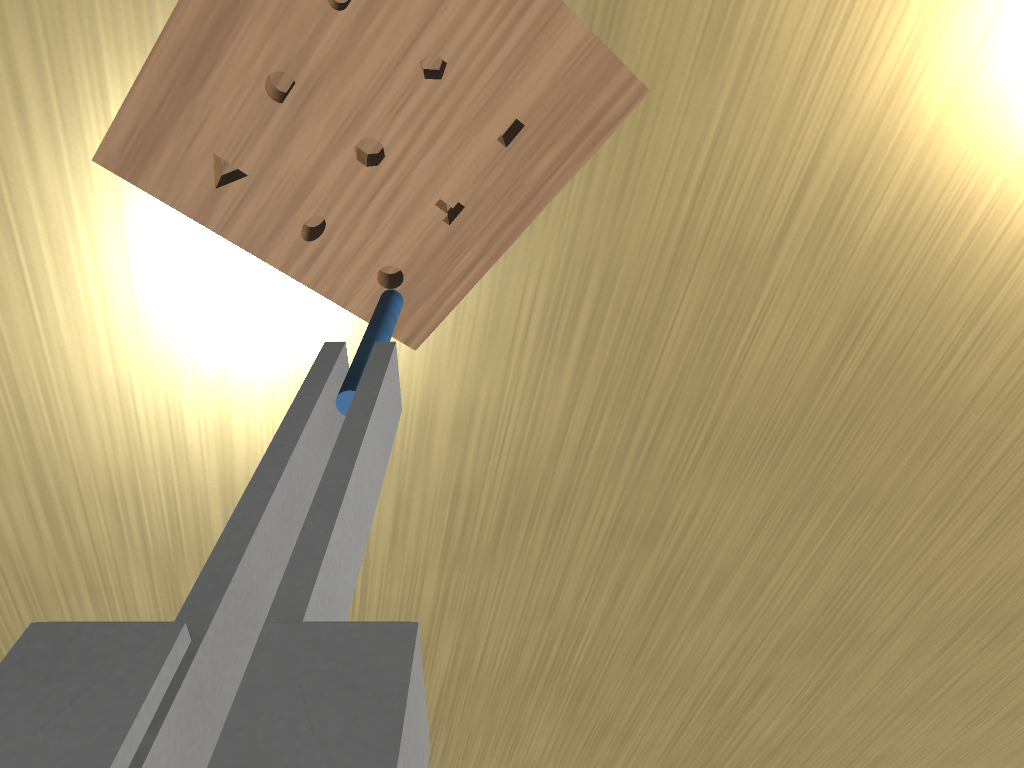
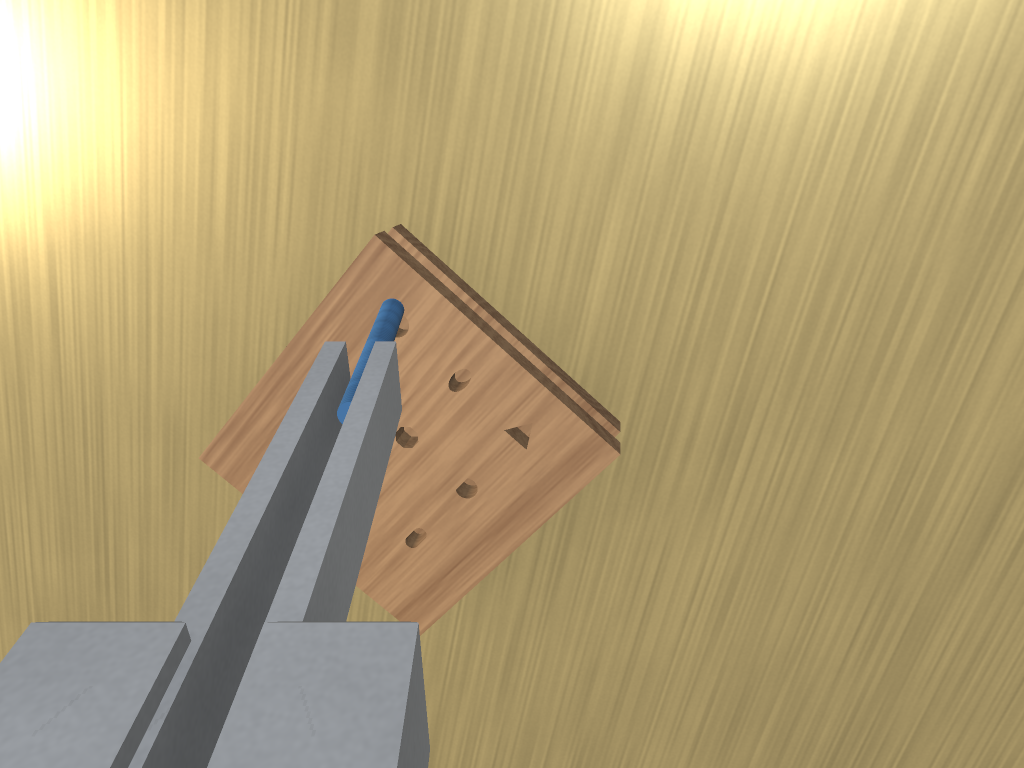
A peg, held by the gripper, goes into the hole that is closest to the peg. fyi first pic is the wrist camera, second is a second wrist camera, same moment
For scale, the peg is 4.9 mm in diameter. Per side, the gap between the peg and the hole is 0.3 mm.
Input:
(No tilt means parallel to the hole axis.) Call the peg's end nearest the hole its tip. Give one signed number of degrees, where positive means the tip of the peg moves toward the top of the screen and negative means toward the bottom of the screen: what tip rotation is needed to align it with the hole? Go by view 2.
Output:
-9
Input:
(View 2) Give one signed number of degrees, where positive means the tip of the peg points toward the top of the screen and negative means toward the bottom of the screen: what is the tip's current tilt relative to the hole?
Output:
9
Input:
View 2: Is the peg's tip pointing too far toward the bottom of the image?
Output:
No
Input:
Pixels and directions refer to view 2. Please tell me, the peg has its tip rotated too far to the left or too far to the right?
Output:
Too far to the left.
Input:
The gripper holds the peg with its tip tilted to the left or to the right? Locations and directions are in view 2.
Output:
The tip is tilted to the left.
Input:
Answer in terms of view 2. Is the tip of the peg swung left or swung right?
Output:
It's swung left.
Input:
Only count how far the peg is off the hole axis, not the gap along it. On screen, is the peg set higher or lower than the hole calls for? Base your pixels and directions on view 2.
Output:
higher
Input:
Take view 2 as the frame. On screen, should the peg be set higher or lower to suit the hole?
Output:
lower
